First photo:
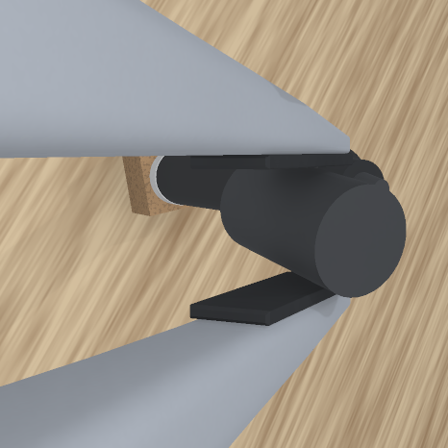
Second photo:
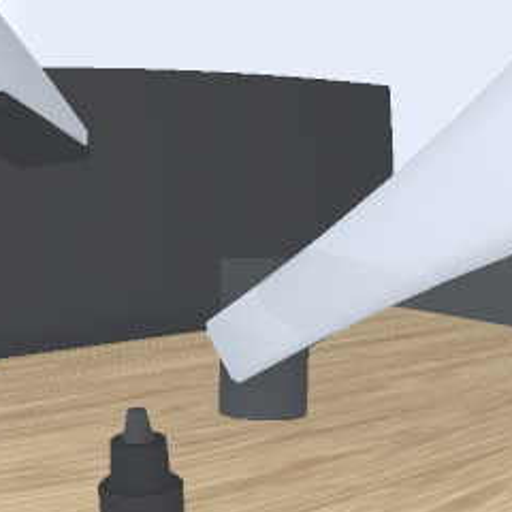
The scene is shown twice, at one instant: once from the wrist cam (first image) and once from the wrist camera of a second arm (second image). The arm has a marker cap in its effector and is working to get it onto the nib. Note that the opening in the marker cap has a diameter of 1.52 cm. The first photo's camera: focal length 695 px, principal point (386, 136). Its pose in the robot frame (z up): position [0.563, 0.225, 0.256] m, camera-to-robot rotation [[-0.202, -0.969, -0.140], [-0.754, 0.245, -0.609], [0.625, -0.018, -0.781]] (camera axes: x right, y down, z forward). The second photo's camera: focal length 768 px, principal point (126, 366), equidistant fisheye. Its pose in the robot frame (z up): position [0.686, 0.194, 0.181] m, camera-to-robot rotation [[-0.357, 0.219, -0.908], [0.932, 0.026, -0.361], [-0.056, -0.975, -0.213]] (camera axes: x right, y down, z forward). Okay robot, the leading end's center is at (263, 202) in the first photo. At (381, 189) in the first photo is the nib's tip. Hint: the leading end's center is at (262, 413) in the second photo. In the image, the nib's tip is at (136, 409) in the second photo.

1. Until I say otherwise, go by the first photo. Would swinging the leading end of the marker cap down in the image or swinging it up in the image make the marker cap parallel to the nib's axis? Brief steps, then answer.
Leading end at (263, 202)
30 mm back along its center line: (357, 239)
If it were straight, that would be at (355, 212)
The difference has a component of 26.4 px down in the image
At about 6.36 px/mm, that's 26.4 / 6.36 = 4.2 mm
Its rear end leans asin(4.2 / 30) = 8° that way, so its leading end points up in the image
So: Down
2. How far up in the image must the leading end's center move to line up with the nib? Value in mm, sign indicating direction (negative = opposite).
4.8
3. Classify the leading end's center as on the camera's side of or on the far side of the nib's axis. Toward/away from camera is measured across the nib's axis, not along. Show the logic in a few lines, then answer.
The first photo: leading end at (263, 202), nib at (381, 189)
The second photo: leading end at (262, 413), nib at (136, 409)
Let g be the gap along the axis, d the offset away from the first photo's camera, and s the offset downward in the first photo
s ≈ 4.8 mm
In the first photo it looks -22.5 mm out along the axis: 0.62 g + 0.78 d - 0.02 s = -22.5
In the second photo it looks -2.4 mm out along the axis: 0.96 g + 0.18 d + 0.2 s = -2.4
Solving: g = 2.2 mm, d = -30.5 mm
So: Camera's side
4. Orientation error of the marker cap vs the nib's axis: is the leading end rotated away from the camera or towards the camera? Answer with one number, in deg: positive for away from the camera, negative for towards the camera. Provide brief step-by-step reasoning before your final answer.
Leading end at (263, 202)
30 mm back along its center line: (357, 239)
If it were straight, that would be at (355, 212)
The difference has a component of 5.8 px away from the camera
At about 5.07 px/mm, that's 5.8 / 5.07 = 1.1 mm
Its rear end leans asin(1.1 / 30) = 2° that way, so its leading end points towards the camera
So: -2
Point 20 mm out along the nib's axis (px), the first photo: (444, 193)
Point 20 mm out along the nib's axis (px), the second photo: (131, 321)
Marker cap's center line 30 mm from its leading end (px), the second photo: (265, 266)
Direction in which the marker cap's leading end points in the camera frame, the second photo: [-0.01, 1.00, 0.09]
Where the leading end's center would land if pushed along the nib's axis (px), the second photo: (262, 424)
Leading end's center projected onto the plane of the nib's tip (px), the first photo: (257, 201)
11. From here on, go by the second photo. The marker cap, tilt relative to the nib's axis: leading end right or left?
Left
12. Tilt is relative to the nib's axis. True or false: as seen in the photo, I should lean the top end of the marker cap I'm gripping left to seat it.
True
